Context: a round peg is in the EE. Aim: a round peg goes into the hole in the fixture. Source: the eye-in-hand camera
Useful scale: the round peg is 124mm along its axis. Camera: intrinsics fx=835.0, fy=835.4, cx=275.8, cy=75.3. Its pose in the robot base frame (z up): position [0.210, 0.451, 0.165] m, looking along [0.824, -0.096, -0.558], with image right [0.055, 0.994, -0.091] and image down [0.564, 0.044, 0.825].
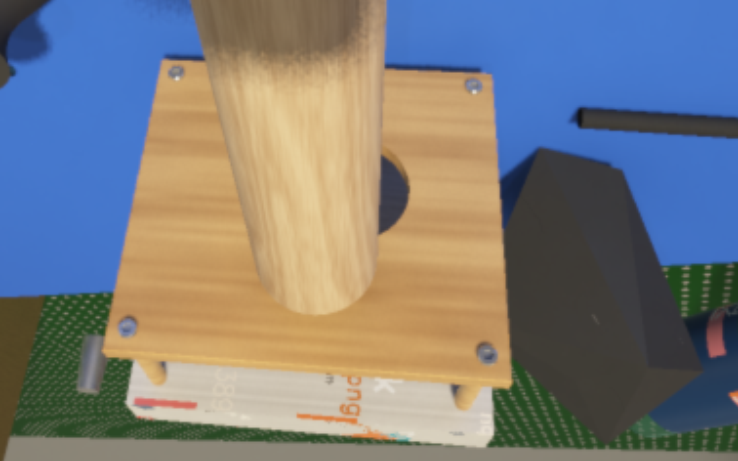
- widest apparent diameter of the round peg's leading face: 122 px
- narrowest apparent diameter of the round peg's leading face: 113 px
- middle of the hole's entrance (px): (351, 186)
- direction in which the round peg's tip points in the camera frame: [0.08, 0.59, 0.80]
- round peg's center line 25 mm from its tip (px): (311, 208)
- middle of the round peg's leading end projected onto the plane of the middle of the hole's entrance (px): (316, 265)
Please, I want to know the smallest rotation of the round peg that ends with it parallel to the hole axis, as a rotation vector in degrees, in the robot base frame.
[0, 2, -2]
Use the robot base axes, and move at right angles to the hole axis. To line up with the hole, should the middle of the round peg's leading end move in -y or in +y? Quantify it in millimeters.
7.9 mm +y
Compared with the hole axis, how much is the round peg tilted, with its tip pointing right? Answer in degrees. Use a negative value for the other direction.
2
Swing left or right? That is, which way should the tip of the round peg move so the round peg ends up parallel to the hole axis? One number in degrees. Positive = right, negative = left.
-2
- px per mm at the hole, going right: 3.8
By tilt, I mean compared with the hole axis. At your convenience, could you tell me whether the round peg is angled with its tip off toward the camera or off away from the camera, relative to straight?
Toward
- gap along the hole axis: 6.6 mm
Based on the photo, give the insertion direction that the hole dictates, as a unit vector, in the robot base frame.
[1.00, 0.00, 0.00]
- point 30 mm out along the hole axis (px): (354, 128)
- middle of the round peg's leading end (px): (315, 255)
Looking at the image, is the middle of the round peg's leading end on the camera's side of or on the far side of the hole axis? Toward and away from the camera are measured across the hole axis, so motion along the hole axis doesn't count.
camera's side
